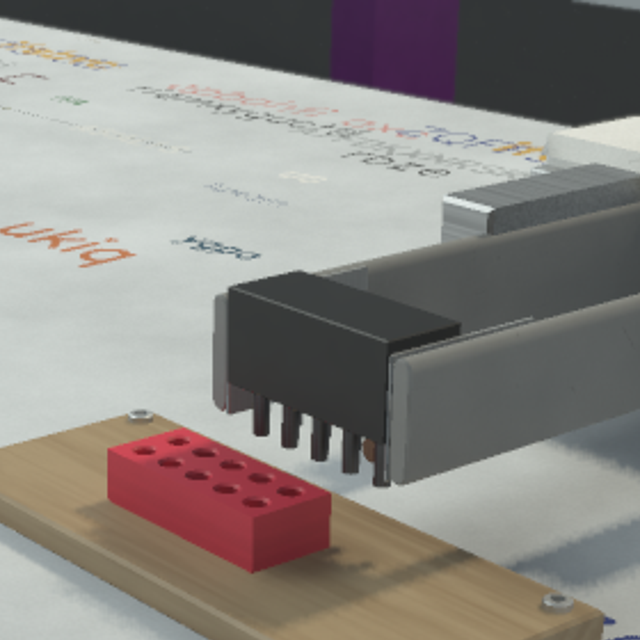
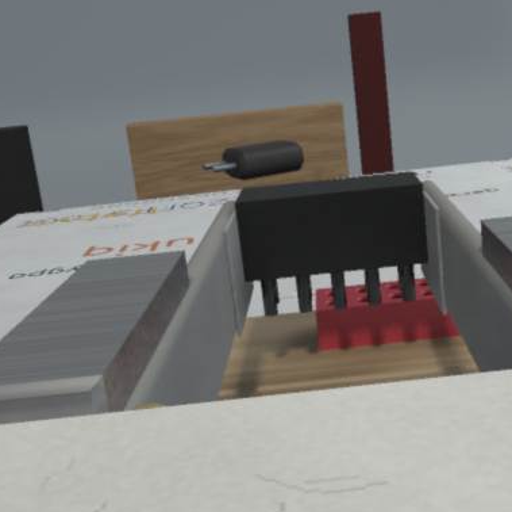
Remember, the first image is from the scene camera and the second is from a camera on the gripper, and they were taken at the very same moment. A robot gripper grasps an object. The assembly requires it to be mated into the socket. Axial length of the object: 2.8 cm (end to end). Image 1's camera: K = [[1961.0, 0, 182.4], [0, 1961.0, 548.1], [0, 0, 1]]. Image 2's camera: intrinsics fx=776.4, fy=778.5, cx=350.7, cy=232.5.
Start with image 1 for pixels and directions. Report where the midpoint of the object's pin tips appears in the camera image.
(336, 453)

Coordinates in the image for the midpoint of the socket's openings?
(216, 470)

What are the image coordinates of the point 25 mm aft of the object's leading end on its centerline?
(340, 318)

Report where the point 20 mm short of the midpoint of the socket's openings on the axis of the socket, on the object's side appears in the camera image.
(216, 364)

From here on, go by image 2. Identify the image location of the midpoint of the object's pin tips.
(340, 301)

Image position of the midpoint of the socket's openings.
(396, 290)

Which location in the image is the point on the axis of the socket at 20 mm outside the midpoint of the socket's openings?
(390, 214)

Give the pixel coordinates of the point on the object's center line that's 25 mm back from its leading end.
(329, 197)

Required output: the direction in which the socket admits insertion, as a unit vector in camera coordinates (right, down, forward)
[0.09, 0.97, 0.23]

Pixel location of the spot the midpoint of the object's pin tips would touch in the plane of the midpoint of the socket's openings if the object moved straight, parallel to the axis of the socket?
(341, 317)

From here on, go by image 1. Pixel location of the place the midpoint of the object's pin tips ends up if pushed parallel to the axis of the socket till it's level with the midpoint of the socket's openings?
(335, 473)

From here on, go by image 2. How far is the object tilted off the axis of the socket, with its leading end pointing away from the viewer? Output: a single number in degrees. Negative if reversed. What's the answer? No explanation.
0

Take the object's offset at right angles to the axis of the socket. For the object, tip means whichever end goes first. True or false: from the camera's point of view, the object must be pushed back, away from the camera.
True

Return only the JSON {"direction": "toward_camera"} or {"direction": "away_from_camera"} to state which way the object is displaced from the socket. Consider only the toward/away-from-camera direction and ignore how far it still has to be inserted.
{"direction": "toward_camera"}

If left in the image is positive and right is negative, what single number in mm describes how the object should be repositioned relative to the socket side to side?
-14.1 mm

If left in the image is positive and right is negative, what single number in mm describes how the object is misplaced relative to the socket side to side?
+14.1 mm

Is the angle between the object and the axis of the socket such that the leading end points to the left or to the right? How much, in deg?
0°
